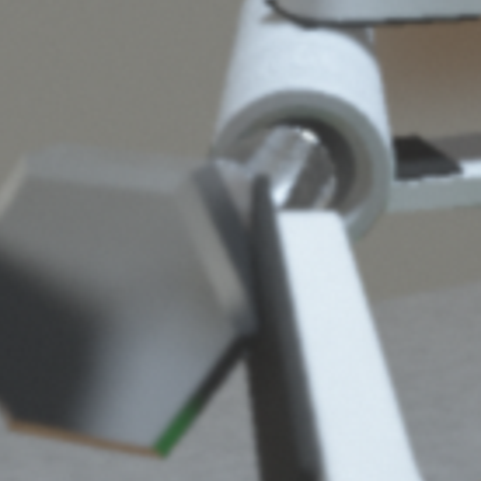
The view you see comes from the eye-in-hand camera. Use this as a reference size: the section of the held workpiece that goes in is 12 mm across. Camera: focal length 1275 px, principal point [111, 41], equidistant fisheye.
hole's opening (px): [300, 175]
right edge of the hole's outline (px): [356, 177]
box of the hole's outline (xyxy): [243, 121, 356, 226]
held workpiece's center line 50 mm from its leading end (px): [164, 261]
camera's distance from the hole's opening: 14.8 cm
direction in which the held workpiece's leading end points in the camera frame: [0.31, -0.02, 0.95]
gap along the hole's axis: 3.7 mm
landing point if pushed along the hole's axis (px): [285, 166]
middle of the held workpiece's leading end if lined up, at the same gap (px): [299, 187]
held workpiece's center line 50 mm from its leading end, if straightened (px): [266, 417]

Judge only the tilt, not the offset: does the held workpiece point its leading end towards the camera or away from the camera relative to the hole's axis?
away

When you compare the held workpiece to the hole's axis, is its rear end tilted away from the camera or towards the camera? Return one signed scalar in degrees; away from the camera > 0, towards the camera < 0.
-14

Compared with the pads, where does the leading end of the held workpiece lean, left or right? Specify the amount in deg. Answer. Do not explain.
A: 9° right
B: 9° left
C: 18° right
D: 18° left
C

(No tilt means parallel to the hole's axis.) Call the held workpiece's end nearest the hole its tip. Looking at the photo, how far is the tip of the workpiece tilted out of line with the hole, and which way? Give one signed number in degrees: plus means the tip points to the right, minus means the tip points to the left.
10°

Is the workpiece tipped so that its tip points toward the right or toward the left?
Its tip points toward the right.

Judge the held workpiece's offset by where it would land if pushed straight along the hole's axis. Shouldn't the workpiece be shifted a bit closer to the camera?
No

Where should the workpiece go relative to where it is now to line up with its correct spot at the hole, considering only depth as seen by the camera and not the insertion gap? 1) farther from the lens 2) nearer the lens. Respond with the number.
1

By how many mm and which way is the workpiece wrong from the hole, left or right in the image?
1.8 mm left
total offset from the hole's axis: 2.0 mm
